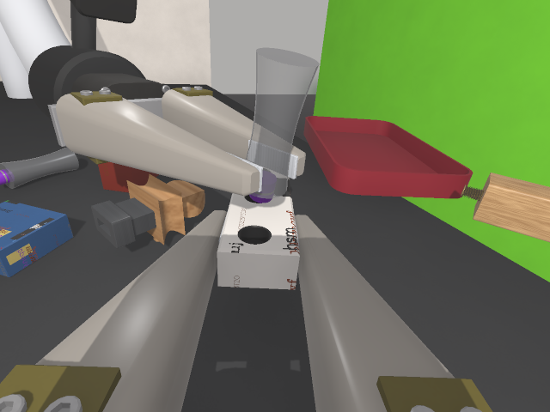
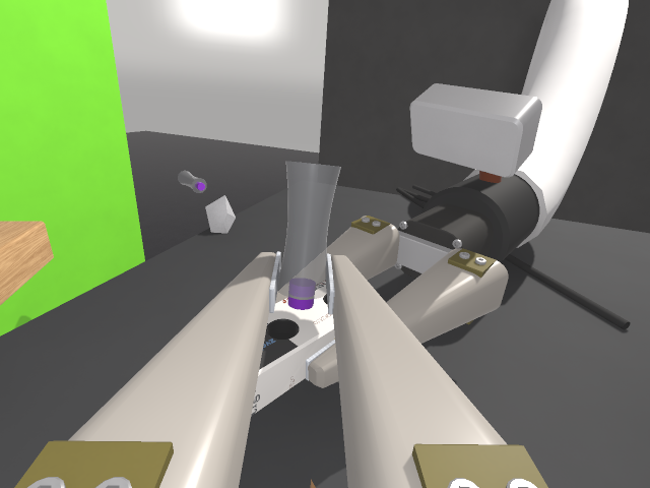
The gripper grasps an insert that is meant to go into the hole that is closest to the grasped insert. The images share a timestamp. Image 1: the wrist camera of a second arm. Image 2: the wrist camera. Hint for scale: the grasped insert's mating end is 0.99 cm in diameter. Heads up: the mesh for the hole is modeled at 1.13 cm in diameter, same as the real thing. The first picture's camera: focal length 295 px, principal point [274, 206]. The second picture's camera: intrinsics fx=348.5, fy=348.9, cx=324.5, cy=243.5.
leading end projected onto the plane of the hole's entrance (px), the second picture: [300, 316]
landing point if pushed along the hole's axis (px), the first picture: [260, 207]
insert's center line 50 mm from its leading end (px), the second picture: [312, 172]
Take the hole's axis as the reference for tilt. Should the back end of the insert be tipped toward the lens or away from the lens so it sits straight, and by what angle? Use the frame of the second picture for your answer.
Toward the lens, 11°
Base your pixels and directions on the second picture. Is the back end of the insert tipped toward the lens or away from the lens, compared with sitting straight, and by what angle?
Away from the lens, 11°
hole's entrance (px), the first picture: [257, 196]
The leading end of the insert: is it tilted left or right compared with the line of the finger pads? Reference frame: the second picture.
left
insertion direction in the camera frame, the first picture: [-0.07, 0.88, 0.47]
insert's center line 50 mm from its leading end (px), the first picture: [286, 66]
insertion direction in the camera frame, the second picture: [-0.06, 0.91, 0.41]
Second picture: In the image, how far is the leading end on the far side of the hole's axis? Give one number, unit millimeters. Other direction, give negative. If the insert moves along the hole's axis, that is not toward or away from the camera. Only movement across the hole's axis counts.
7.5
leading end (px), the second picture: [300, 304]
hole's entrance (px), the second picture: [282, 328]
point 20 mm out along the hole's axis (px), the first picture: [260, 154]
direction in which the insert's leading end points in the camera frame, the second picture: [-0.10, 0.97, 0.22]
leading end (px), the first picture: [260, 195]
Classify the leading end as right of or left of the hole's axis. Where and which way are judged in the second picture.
right
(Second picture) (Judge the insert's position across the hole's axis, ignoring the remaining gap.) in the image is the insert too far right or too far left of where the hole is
too far right
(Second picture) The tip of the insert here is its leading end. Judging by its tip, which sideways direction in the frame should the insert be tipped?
Right
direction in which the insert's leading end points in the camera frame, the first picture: [-0.18, 0.77, 0.61]
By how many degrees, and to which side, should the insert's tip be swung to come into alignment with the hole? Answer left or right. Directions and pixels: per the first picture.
6 degrees, right
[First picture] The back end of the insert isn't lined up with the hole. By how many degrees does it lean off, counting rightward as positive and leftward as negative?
+6°
